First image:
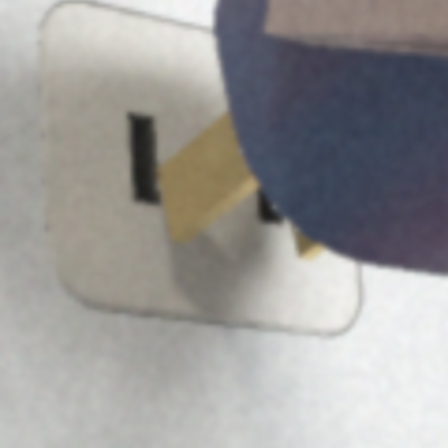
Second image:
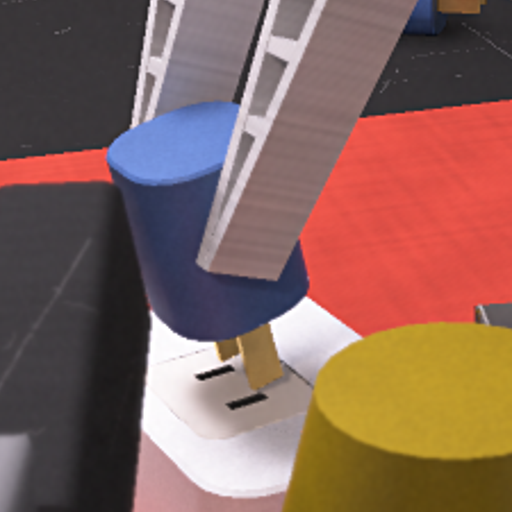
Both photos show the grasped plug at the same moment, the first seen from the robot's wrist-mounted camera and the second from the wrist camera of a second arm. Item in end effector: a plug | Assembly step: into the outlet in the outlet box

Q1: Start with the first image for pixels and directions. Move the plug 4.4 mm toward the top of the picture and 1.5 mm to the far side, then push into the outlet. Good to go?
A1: Not yet. Tilt the plug's back end 10° toward the bottom of the picture and 5° to the near side, pivoting on its tip. Then make that move, and slide it straight in.
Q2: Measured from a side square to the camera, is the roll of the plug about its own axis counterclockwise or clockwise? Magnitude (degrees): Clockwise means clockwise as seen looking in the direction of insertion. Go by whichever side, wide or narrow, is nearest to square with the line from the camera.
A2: Clockwise, 35°
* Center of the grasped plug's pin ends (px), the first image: (233, 218)
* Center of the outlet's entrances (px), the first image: (207, 170)
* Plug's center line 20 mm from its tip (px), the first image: (393, 92)
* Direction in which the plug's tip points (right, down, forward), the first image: [-0.64, 0.54, 0.55]
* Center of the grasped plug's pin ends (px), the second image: (250, 368)
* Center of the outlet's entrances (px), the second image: (230, 386)
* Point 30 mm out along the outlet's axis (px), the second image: (221, 237)
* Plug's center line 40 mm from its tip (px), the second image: (199, 181)
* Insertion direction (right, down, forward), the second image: [0.02, 0.93, 0.38]
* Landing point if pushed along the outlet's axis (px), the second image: (251, 378)
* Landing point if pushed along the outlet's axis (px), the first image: (217, 225)
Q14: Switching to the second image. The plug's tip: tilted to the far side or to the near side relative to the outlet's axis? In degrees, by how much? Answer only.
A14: Far side, 5°
